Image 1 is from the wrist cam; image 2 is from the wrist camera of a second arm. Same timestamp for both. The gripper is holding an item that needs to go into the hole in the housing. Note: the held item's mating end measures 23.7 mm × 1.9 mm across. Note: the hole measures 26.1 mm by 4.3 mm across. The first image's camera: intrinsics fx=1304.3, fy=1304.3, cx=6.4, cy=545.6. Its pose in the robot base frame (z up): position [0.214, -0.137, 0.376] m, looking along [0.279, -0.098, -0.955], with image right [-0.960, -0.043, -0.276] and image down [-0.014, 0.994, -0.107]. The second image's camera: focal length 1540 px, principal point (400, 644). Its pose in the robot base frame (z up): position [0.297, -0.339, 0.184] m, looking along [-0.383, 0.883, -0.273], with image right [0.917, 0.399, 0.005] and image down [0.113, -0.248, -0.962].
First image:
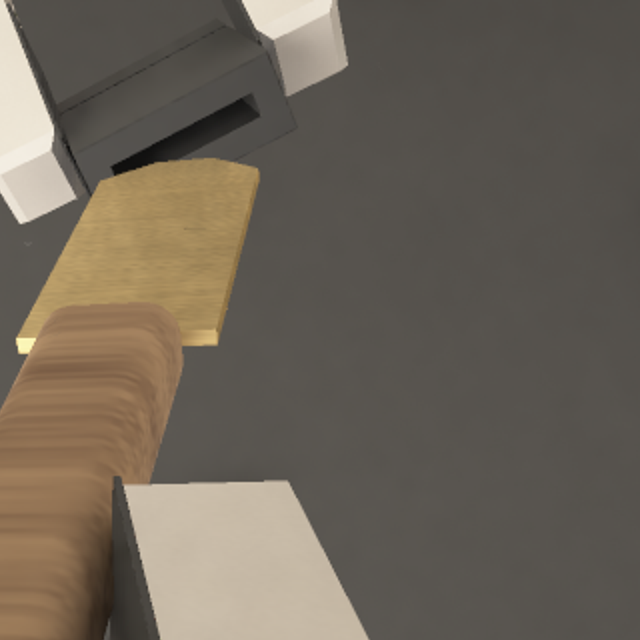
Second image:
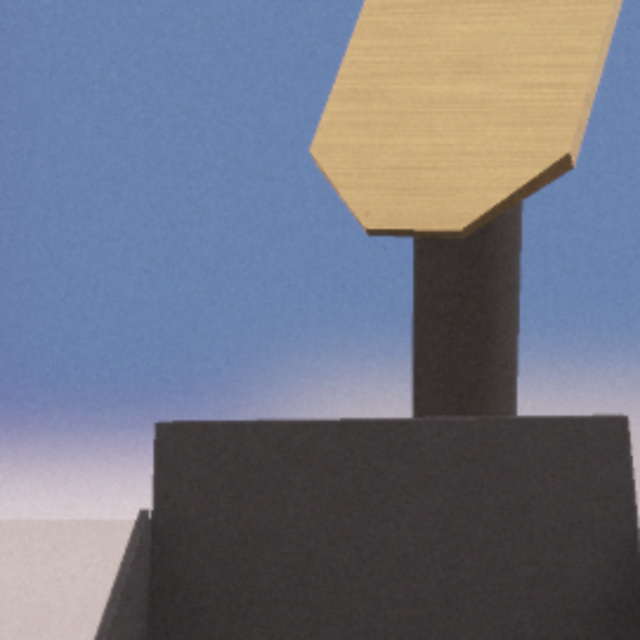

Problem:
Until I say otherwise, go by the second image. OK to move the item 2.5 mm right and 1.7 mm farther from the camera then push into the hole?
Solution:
Not yet. That move goes the wrong way. Swing the item's tail end 17° left, pivoting on its tip. Turn it 19° counterclockwise, as seen from its tail end. Move the item 2.5 mm left and 1.7 mm farther from the camera. Then slide it straight in.
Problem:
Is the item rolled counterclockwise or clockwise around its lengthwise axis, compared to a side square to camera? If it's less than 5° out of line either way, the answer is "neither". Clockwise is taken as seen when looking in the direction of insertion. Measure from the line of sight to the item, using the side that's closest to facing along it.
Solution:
Clockwise
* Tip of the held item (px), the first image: (185, 163)
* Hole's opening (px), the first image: (185, 141)
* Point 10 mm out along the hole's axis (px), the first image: (194, 153)
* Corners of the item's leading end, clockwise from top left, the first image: (157, 162), (212, 157), (213, 163), (158, 168)
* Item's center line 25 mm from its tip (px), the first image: (161, 223)
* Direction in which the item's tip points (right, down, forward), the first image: [0.24, -0.57, 0.79]
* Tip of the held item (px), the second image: (413, 233)
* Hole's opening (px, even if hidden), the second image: (390, 459)
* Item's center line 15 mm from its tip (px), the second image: (458, 96)
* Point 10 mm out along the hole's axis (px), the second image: (387, 352)
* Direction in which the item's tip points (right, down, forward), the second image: [-0.27, 0.89, -0.37]
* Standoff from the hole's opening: 20.4 mm
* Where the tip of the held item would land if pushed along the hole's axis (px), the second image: (422, 448)
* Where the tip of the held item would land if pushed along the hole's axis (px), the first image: (168, 138)
